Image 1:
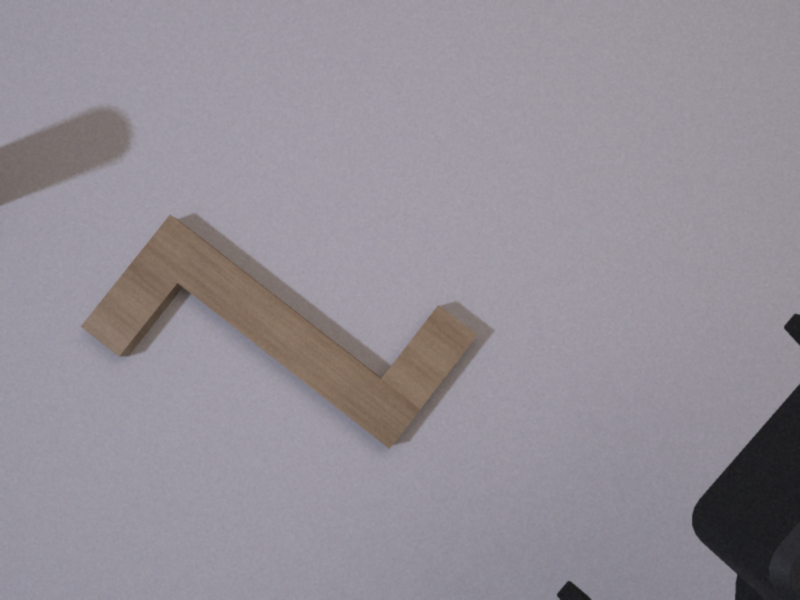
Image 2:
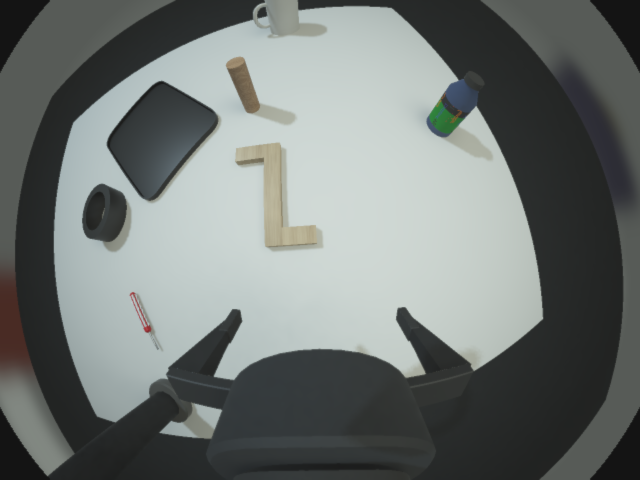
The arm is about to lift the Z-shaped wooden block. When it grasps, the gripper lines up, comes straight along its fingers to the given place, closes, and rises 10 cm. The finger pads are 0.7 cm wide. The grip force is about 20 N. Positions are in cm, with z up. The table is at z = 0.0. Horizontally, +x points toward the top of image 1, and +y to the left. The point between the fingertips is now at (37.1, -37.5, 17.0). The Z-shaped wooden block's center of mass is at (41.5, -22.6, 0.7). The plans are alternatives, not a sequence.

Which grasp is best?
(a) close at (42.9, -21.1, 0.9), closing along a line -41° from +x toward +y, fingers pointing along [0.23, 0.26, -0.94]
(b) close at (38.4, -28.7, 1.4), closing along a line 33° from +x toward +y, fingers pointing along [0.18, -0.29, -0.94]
(a)
